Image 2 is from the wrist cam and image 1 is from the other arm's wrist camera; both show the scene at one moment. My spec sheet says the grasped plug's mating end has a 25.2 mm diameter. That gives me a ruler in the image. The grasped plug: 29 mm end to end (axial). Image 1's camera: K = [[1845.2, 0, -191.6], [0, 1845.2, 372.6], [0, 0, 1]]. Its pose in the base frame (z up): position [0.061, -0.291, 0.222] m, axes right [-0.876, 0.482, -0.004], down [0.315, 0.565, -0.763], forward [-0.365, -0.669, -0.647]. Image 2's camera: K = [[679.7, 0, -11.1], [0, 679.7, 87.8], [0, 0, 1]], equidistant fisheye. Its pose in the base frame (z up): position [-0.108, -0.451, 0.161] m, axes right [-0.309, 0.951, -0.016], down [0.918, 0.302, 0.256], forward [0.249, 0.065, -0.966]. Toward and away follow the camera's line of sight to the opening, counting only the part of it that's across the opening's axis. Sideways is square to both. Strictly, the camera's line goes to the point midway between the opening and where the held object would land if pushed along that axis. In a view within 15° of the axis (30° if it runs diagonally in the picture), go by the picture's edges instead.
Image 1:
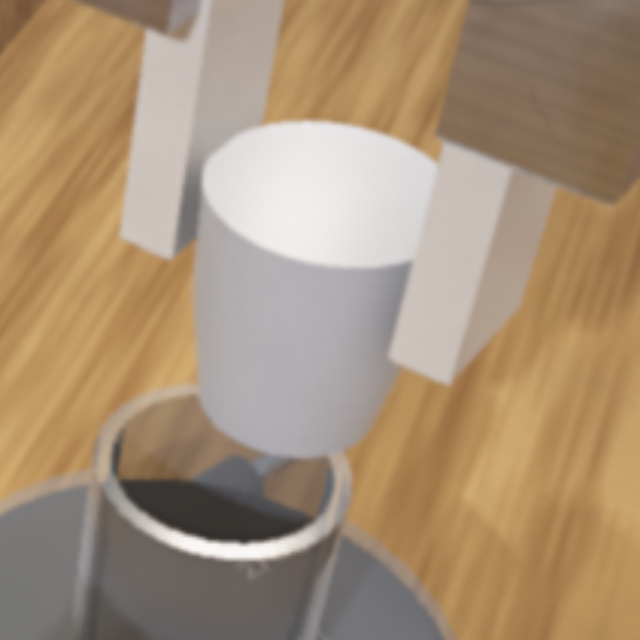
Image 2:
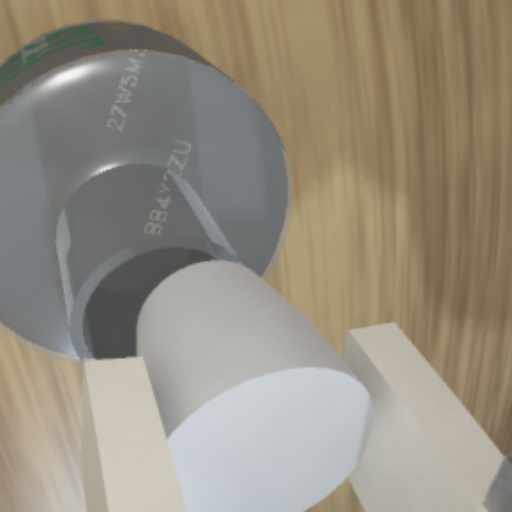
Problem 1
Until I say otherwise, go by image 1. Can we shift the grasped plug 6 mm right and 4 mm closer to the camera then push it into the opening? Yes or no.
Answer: No. That move goes the wrong way. Shift the grasped plug 6 mm left and 4 mm closer to the camera. Then guide it straight in.
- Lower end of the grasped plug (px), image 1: [286, 398]
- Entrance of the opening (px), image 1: [222, 466]
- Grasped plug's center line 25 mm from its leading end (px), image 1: [324, 221]
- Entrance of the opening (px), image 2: [163, 318]
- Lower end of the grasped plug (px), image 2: [204, 320]
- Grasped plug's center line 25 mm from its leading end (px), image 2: [256, 436]
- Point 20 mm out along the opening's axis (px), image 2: [193, 399]
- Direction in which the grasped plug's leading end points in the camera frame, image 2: [0.02, -0.26, 0.97]
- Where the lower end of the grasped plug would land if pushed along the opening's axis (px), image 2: [189, 288]
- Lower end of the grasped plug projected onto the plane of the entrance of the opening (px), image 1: [273, 456]

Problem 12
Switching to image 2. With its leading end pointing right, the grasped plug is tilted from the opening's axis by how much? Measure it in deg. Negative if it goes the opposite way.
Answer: 0
